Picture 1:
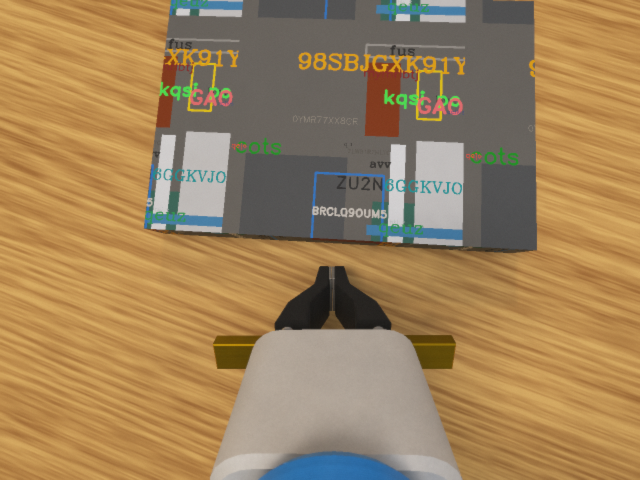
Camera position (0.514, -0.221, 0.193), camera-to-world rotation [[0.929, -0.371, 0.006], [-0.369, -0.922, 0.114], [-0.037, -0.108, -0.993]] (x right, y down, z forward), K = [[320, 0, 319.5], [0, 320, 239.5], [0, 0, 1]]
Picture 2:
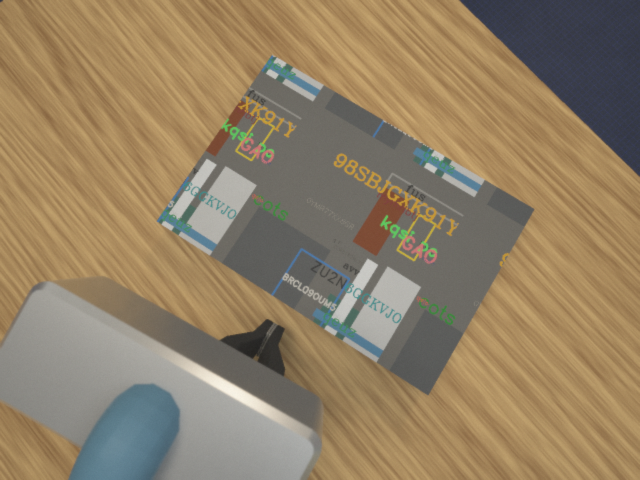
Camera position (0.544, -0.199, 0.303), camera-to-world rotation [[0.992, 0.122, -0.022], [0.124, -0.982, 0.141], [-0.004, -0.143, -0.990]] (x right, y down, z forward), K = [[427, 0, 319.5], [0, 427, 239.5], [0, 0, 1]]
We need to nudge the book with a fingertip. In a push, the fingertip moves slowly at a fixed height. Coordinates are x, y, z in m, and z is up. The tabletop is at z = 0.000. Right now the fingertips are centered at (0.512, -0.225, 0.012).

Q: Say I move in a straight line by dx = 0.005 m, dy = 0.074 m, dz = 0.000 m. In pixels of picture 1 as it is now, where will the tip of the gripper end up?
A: (293, 159)

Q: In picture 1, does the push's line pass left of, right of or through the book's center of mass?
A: Left of it

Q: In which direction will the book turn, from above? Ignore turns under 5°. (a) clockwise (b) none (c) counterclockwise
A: a
